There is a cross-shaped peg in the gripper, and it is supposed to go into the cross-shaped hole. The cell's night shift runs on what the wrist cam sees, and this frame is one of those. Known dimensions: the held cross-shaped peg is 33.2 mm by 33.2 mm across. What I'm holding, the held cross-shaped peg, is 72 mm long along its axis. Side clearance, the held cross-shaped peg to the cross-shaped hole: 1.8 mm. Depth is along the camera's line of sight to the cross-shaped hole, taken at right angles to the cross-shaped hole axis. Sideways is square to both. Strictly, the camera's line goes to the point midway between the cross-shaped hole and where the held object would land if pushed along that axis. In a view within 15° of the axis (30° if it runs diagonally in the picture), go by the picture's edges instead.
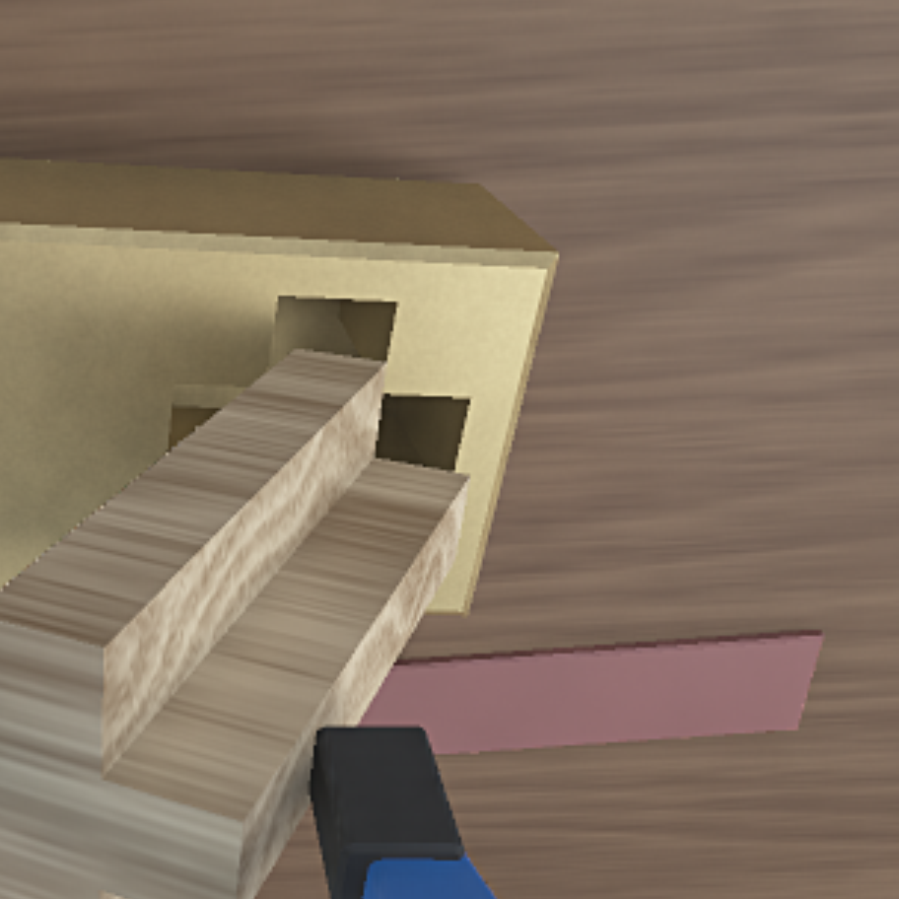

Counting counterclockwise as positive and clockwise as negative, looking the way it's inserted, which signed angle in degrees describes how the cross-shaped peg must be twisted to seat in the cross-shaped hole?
-3°
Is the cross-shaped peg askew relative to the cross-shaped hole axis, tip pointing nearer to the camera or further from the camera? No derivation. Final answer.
Further
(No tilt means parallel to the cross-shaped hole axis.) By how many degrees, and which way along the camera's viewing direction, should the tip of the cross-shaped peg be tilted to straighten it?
14° toward the camera
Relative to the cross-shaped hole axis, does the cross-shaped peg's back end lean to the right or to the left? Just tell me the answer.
Left
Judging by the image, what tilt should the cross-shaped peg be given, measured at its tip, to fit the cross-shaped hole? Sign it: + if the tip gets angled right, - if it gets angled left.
-24°
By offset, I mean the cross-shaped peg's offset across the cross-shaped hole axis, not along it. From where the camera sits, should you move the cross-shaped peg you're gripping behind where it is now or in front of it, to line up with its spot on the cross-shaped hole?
In front
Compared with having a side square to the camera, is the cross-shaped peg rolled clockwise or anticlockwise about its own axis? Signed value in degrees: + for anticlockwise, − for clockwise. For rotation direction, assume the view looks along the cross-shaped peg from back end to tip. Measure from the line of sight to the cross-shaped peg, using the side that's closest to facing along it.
32
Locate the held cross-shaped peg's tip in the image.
[324, 491]
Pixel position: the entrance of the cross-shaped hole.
[314, 445]
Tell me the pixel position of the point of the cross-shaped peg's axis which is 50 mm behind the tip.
[155, 683]
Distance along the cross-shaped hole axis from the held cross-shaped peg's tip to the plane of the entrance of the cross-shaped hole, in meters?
0.0093 m
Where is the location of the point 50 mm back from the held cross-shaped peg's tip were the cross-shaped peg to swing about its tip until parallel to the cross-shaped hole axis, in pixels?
[417, 731]
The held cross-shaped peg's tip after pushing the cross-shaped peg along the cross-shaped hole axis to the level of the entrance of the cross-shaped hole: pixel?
[312, 460]
